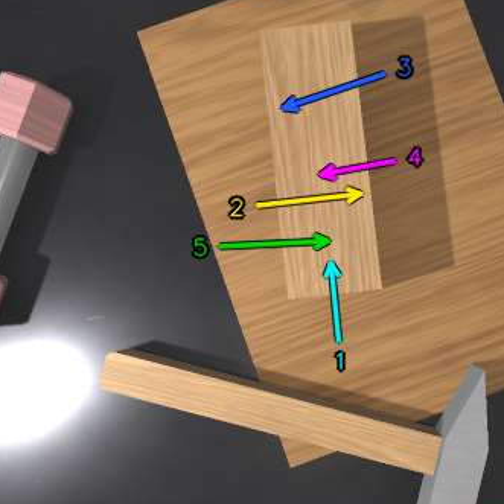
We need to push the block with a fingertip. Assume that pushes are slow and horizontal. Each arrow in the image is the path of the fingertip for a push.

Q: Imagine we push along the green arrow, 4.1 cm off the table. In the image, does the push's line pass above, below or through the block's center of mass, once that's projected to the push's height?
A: Below it

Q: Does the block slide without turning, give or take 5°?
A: No.
